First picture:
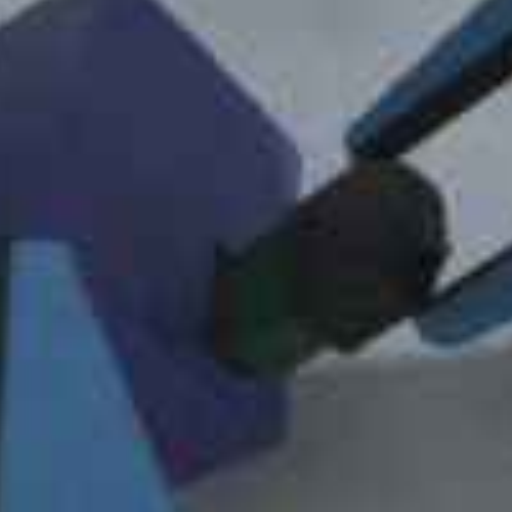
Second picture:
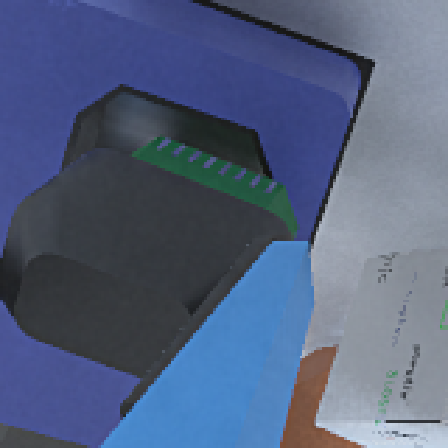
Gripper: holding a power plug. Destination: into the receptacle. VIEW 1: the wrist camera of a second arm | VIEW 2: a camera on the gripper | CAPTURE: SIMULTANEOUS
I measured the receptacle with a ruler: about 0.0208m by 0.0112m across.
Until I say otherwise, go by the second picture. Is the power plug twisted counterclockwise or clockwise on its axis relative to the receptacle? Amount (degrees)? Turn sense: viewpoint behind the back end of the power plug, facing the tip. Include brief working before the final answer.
Across its tip, its midline runs from (121, 166) to (296, 234)
Matched to the receptacle, that would run from (121, 168) to (296, 232)
So it's rolled about 2° clockwise
=> 2° clockwise
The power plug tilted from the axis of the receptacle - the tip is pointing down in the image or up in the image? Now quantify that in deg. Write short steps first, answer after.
Tip at (209, 200)
30 mm back along its center line: (106, 315)
If it were straight, that would be at (153, 286)
The difference has a component of 28.0 px down in the image
At about 10.78 px/mm, that's 28.0 / 10.78 = 2.6 mm
Its back end leans asin(2.6 / 30) = 5° that way, so its tip points up in the image
=> 5° up
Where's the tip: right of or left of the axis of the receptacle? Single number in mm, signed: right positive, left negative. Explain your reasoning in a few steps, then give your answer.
Tip at (209, 200), receptacle at (173, 159)
Gap along the axis ≈ 5.9 mm
Pushed straight in, it lands at (218, 187)
Its miss has a component of 42.0 px right
Scale that way ≈ 9.01 px/mm
Offset = 42.0 / 9.01 = 4.7 mm
=> +4.7
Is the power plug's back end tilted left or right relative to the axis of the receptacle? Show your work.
Tip at (209, 200)
30 mm back along its center line: (106, 315)
If it were straight, that would be at (153, 286)
The difference has a component of 51.4 px left
At about 11.87 px/mm, that's 51.4 / 11.87 = 4.3 mm
Its back end leans asin(4.3 / 30) = 8° that way, so its tip points right
=> left
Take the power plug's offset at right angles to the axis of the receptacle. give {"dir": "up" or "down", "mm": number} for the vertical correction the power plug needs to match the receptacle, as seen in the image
{"dir": "up", "mm": 3.5}
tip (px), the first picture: (257, 323)
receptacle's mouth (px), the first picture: (234, 314)
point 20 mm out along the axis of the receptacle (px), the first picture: (347, 264)
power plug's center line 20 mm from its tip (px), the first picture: (363, 250)
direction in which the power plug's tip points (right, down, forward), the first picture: [-0.66, 0.52, 0.55]
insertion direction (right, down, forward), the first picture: [-0.74, 0.37, 0.56]
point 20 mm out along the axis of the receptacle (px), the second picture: (133, 204)
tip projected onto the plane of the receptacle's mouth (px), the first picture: (224, 337)
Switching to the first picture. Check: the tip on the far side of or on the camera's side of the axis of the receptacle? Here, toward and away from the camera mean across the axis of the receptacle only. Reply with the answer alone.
camera's side
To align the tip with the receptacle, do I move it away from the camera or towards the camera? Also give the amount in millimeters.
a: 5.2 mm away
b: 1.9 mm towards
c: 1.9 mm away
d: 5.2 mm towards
a
